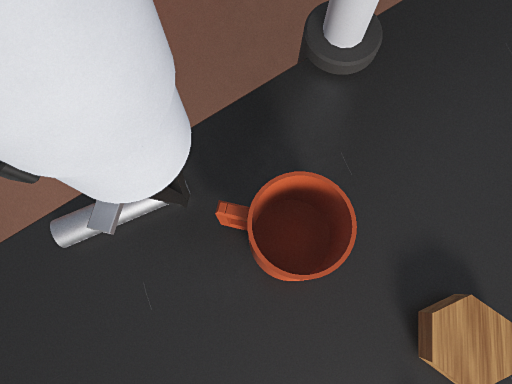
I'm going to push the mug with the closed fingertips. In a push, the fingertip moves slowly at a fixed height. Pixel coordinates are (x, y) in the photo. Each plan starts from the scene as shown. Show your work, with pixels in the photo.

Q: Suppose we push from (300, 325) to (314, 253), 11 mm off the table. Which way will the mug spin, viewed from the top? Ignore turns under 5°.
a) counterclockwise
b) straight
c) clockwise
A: Center of mass: (288, 231)
Looking along the push, its line passes 31 mm right of the center of mass.
Pushing on the right turns it counterclockwise.
Answer: a

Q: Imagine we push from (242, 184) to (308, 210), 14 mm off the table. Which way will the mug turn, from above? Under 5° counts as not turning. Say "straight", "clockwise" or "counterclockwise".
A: Center of mass: (288, 231)
Looking along the push, its line passes 32 mm left of the center of mass.
Pushing on the left turns it clockwise.
Answer: clockwise
